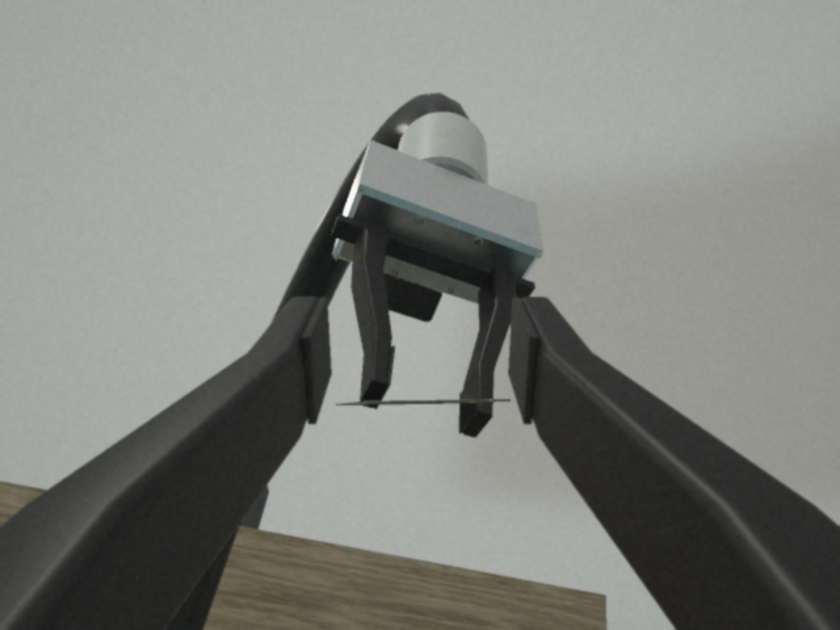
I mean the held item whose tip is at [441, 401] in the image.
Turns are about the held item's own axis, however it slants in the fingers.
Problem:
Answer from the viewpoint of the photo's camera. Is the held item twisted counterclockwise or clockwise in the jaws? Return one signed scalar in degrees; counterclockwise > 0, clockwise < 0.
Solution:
+17
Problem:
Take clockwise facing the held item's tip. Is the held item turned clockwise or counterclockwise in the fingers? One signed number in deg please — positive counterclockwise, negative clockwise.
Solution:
+17
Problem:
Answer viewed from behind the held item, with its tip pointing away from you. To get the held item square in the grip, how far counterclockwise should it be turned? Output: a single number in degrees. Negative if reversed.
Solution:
+17
